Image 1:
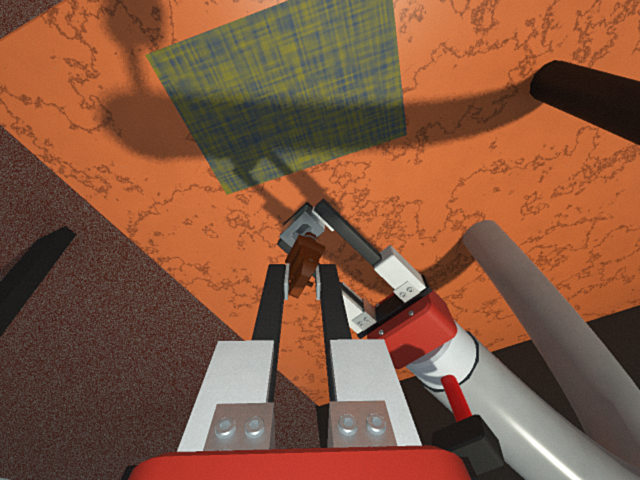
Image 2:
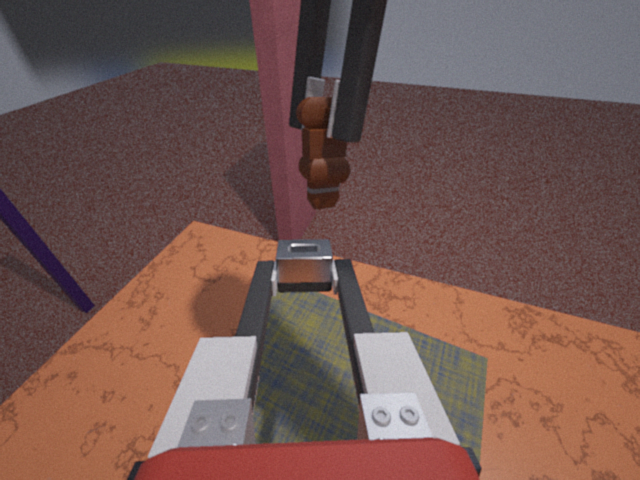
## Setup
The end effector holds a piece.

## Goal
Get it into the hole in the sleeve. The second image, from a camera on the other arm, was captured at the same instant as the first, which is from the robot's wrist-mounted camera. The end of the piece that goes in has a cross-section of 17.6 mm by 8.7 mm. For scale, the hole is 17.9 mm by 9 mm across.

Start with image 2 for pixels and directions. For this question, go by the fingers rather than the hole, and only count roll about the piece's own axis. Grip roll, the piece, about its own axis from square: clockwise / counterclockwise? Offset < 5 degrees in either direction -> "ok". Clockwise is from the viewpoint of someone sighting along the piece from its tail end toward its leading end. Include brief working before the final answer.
Across its leading end, its midline runs from (312, 208) to (333, 205)
Square in the fingers, that would run from (315, 209) to (330, 204)
So it's rolled about 25° clockwise
=> Clockwise
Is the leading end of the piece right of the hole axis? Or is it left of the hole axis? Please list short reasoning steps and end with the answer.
Leading end at (323, 206), hole at (304, 248)
Gap along the axis ≈ 25.6 mm
Pushed straight in, it lands at (322, 247)
Its miss has a component of 18.3 px right
Scale that way ≈ 1.68 px/mm
Offset = 18.3 / 1.68 = 10.9 mm
=> Right
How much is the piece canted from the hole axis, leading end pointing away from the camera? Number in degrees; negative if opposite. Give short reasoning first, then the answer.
If it were straight, the piece would be seen about 70° from end-on
It's seen about 70° from end-on
Its tail end leans 70 - 70 = 0°
=> 0
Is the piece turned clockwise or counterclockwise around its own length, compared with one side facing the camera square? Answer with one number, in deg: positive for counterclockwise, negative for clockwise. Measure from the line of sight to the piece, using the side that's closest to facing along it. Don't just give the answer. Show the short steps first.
Across its leading end, its midline runs from (312, 208) to (333, 205)
Square to the camera, that would run from (312, 206) to (334, 206)
So it's rolled about 22° counterclockwise
=> 22
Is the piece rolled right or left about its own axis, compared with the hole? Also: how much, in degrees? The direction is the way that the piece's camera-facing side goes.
Right, 18 degrees
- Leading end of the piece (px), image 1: (307, 239)
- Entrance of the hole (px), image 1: (301, 233)
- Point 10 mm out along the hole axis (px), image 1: (300, 239)
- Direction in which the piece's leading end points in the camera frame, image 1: [0.05, -0.44, 0.89]
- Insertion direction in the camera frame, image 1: [0.05, -0.44, 0.89]
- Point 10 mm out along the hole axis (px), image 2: (304, 232)
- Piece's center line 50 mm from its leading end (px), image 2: (324, 111)
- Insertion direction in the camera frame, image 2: [0.00, 0.91, 0.42]
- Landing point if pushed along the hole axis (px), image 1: (310, 224)
